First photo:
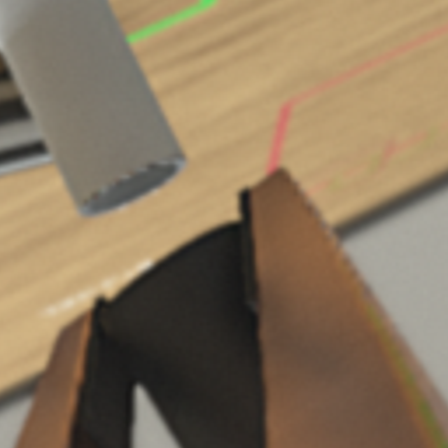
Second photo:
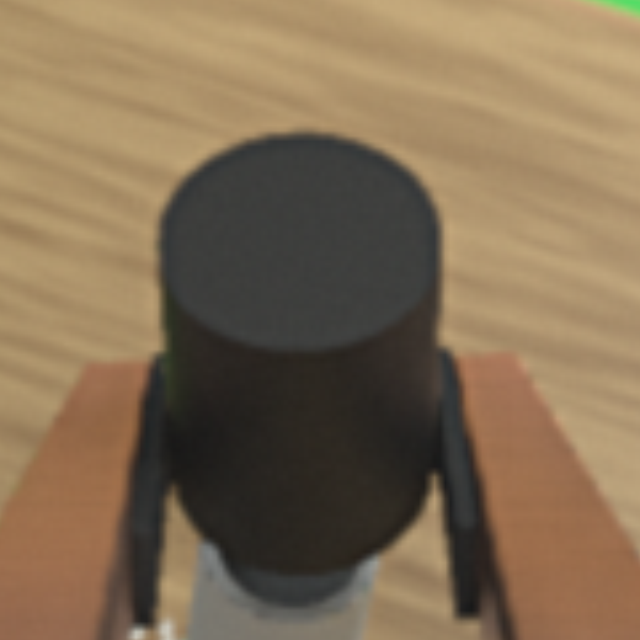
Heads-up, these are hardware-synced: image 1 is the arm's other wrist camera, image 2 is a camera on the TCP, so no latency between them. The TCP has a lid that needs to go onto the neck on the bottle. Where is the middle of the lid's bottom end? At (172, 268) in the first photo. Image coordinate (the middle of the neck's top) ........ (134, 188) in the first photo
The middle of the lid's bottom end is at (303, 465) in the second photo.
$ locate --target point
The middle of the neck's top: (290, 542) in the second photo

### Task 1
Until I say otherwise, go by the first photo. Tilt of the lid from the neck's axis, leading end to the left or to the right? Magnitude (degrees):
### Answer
Left, 6.6 degrees
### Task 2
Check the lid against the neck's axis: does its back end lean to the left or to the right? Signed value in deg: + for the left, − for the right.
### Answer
-6.6
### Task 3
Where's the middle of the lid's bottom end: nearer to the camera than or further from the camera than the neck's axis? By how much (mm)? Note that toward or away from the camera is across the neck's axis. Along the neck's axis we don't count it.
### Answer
Nearer, 0.1 mm
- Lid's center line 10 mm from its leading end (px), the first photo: (236, 370)
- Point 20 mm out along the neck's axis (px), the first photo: (237, 403)
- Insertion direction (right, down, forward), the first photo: [-0.45, -0.82, 0.37]
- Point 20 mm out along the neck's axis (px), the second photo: (326, 326)
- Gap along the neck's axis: 7.7 mm
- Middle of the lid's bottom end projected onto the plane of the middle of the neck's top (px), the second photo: (290, 544)
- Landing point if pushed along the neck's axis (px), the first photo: (133, 188)
